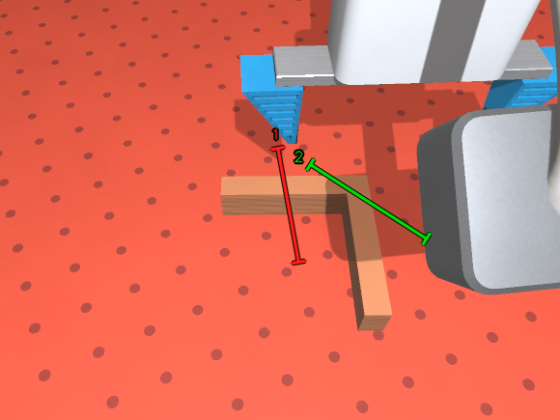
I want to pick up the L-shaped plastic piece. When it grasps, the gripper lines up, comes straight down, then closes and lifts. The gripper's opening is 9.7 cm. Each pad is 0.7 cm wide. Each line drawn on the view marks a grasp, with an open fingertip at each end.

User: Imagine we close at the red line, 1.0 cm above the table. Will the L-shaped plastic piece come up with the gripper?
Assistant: Yes
